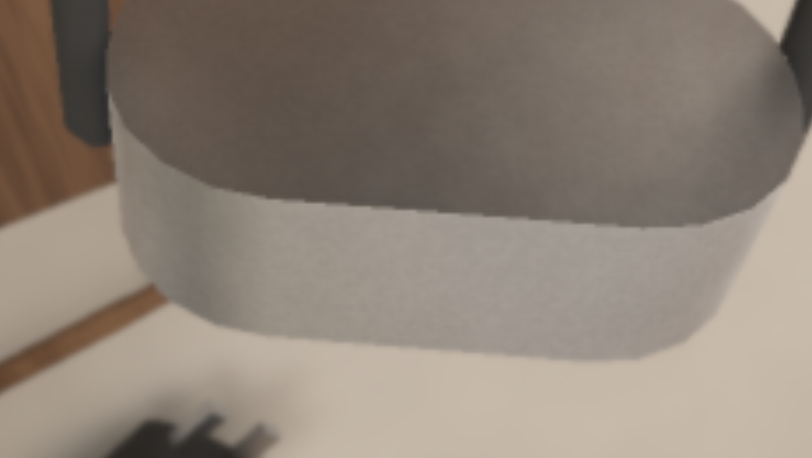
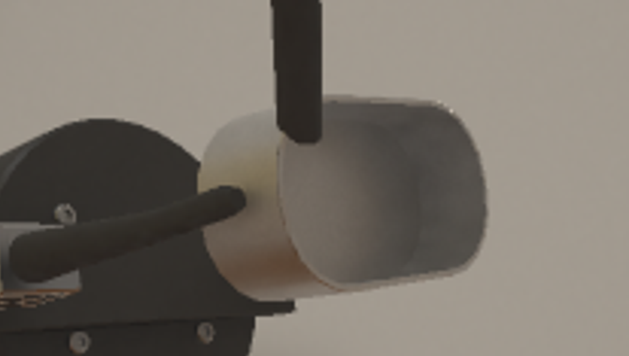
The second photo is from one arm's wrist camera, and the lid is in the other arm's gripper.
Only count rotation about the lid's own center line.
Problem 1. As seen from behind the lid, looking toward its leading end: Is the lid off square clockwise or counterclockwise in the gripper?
Clockwise

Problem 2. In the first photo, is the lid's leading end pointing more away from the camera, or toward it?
Away

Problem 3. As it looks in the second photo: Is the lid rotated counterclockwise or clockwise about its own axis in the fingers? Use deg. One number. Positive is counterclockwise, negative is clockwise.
+4.3

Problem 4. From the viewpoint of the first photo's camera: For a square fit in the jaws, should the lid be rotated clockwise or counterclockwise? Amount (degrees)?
Counterclockwise, 4.3 degrees

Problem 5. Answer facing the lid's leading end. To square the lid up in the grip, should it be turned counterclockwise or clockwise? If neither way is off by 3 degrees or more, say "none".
Clockwise
